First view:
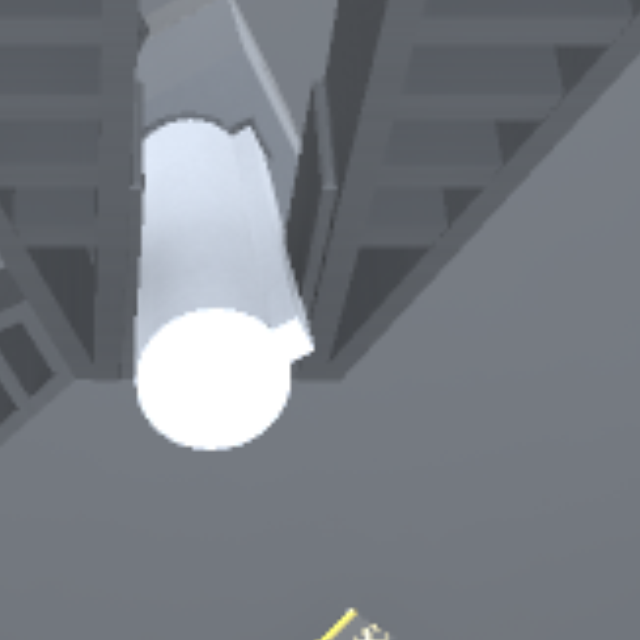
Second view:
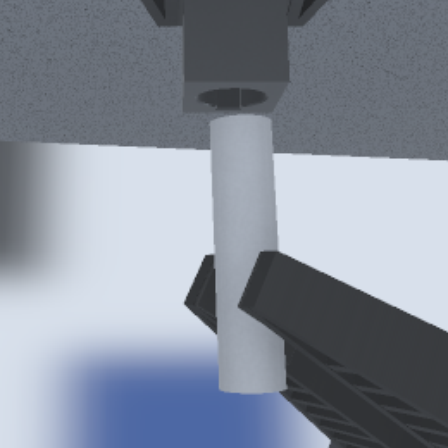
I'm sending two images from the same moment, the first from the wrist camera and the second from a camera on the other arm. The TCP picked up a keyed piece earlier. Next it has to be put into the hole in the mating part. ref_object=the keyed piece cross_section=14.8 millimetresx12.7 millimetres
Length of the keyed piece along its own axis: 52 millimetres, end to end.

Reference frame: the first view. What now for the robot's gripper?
Move the keyed piece 2 mm to the far side. Then slide it straight in.
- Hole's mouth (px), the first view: [186, 179]
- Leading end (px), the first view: [188, 176]
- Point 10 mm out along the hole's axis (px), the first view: [190, 211]
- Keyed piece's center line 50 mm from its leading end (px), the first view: [212, 370]
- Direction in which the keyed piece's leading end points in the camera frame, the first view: [0.04, -0.52, 0.86]
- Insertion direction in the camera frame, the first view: [0.03, -0.53, 0.85]
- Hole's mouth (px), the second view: [231, 98]
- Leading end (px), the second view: [240, 122]
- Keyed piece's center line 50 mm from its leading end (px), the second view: [252, 377]
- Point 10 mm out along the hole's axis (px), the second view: [232, 145]
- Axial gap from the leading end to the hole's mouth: 5 mm
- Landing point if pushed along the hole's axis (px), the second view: [239, 99]
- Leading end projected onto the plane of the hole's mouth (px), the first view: [186, 162]
